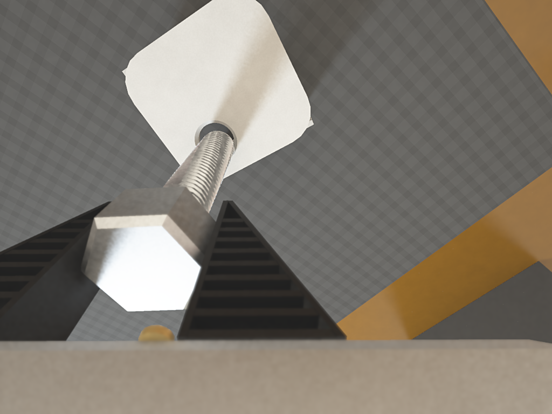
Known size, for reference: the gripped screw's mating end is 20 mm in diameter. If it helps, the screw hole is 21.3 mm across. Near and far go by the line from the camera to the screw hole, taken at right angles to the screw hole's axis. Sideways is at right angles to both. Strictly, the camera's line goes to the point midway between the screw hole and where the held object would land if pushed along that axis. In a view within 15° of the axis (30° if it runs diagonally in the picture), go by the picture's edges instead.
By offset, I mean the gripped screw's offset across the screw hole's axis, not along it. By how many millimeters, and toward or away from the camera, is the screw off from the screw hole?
1.7 mm away from the camera.
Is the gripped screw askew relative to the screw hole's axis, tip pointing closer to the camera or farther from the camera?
farther
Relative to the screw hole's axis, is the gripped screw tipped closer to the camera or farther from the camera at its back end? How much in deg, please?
closer, 2°
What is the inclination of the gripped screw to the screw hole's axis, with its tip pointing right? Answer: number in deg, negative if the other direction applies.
1
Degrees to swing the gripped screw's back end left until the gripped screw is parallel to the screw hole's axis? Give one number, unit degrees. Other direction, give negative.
-1
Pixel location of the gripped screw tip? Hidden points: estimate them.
[218, 146]
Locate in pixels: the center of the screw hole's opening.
[215, 141]
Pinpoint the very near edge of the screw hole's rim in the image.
[224, 126]
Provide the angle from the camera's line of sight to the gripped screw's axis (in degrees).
19°
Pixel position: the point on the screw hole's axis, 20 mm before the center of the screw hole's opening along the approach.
[209, 153]
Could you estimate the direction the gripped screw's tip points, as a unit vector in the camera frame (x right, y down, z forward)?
[0.00, -0.46, 0.89]
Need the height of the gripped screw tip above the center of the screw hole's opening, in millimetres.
0.5 mm
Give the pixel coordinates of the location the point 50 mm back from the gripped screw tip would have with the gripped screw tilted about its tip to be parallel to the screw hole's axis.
[200, 181]
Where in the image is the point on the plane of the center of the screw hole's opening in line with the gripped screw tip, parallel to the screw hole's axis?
[218, 146]
